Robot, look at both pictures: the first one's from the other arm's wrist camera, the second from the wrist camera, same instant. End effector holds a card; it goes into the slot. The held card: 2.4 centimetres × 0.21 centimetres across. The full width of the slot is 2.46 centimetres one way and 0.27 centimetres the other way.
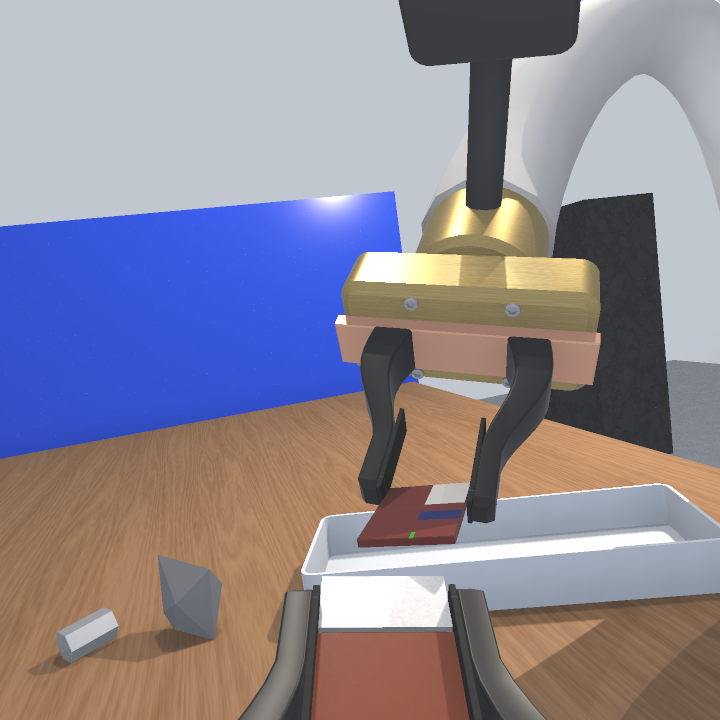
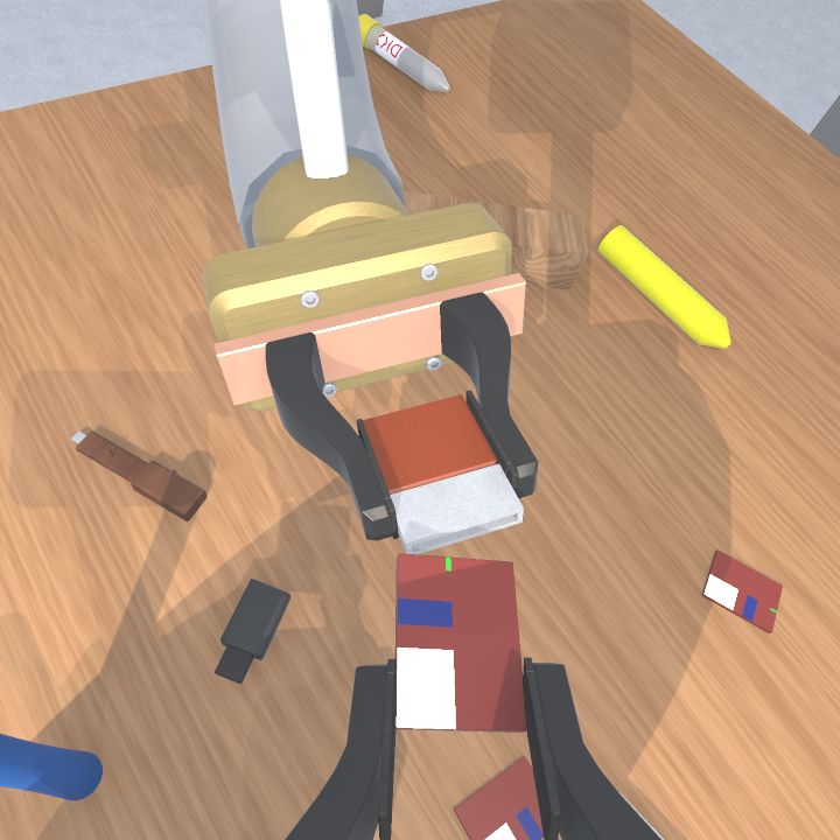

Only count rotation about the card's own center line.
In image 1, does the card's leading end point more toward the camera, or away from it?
Toward
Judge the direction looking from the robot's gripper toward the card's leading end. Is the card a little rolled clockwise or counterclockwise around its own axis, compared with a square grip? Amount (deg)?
Clockwise, 14°
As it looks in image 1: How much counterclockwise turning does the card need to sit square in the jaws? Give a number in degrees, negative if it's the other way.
-14
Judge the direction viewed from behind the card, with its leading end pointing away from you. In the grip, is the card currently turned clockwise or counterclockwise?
Clockwise
